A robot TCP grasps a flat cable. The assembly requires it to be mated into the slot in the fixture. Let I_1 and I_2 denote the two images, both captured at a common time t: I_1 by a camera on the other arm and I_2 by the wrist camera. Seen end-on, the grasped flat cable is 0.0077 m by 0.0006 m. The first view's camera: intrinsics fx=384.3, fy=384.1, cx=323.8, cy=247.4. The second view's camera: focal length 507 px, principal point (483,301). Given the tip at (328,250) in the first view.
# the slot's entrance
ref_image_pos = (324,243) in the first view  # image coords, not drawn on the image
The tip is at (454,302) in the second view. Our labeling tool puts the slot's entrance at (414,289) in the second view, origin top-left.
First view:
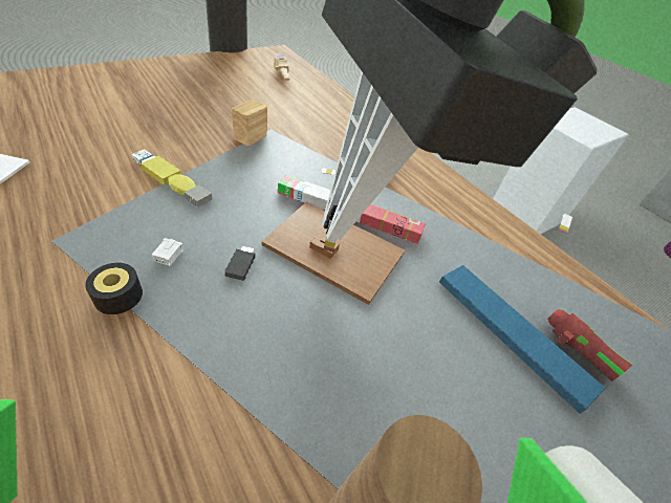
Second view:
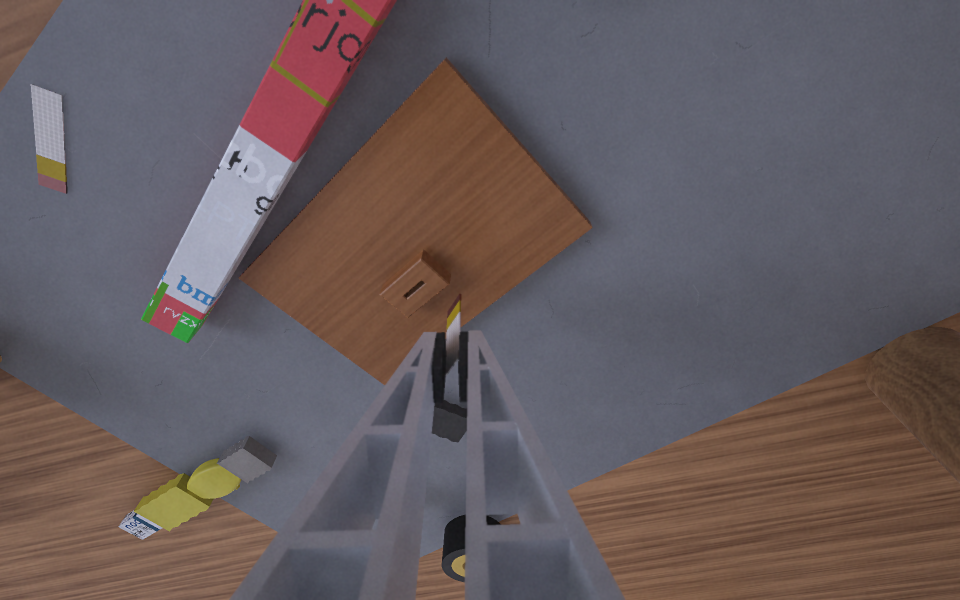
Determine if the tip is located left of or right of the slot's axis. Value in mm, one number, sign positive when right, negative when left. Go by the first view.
4

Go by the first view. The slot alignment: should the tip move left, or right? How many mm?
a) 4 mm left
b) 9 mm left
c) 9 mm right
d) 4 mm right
a

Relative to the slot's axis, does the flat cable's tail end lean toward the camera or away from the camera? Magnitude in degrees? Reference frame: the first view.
Toward, 2°

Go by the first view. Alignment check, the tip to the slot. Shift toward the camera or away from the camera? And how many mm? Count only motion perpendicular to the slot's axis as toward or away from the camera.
Away, 13 mm

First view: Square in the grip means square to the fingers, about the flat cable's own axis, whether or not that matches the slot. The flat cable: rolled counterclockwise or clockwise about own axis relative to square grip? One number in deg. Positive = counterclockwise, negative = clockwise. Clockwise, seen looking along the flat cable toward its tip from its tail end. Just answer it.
-32

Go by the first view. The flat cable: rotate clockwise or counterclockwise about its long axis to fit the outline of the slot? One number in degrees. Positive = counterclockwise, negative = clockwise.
-16

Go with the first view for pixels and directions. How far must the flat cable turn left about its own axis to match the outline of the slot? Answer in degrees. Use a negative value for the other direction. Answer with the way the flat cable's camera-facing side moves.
16
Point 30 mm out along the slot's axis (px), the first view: (329,213)
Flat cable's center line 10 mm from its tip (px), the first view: (330,241)
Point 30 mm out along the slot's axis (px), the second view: (399,349)
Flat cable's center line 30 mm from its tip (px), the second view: (452,365)
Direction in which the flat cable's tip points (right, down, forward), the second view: [-0.03, -0.54, 0.84]
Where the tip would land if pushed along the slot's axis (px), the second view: (455,294)
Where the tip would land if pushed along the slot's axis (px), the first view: (327,255)

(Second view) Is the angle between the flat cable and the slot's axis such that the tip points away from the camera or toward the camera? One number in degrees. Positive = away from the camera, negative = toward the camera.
1

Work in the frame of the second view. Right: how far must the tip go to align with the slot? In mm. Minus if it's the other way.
-13
